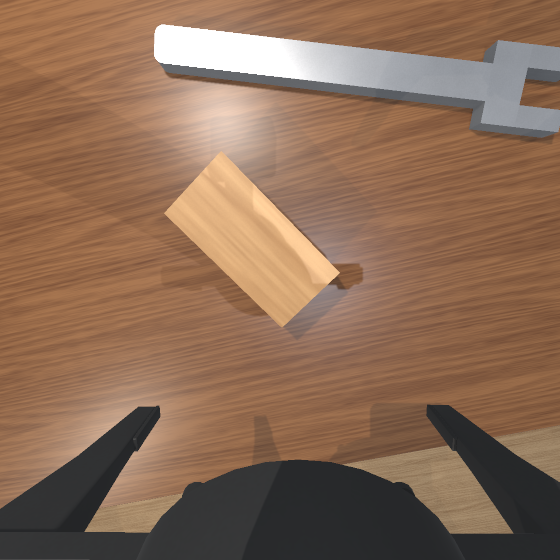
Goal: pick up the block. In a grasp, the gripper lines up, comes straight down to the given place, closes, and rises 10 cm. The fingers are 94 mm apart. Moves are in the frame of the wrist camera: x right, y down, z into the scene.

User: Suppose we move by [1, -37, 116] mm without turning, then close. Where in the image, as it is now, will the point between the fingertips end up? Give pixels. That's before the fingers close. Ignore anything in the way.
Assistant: [287, 292]

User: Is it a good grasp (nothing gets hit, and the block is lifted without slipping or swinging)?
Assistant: No.

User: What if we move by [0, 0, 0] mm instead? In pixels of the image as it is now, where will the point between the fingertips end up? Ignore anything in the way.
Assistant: [292, 409]

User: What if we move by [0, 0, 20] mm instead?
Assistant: [290, 390]

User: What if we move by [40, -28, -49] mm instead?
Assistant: [501, 372]

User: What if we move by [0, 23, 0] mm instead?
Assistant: [292, 477]

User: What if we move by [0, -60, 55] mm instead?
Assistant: [288, 253]

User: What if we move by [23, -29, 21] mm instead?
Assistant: [343, 321]
